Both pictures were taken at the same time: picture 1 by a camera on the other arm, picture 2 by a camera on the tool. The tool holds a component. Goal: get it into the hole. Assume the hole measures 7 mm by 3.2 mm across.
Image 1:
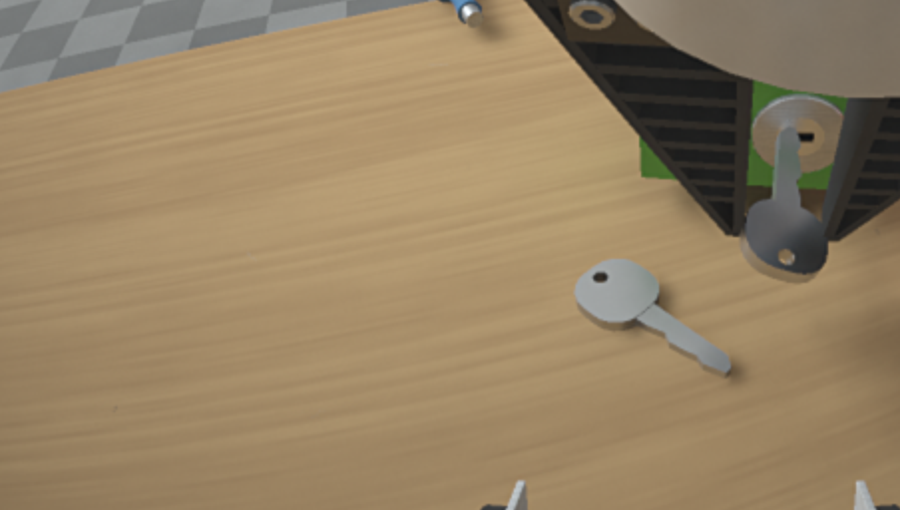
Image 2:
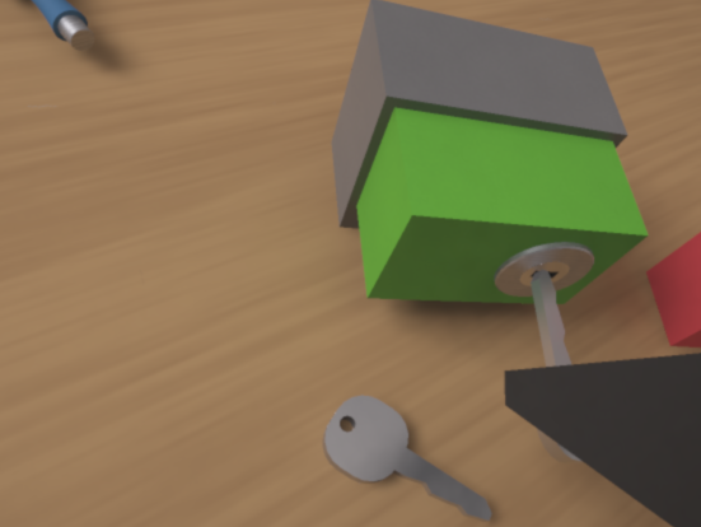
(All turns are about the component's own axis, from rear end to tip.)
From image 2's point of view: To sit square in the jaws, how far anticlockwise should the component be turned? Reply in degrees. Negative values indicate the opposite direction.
18
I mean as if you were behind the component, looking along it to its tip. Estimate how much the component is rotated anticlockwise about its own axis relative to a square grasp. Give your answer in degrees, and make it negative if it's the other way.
-18
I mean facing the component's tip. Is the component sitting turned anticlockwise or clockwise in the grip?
anticlockwise
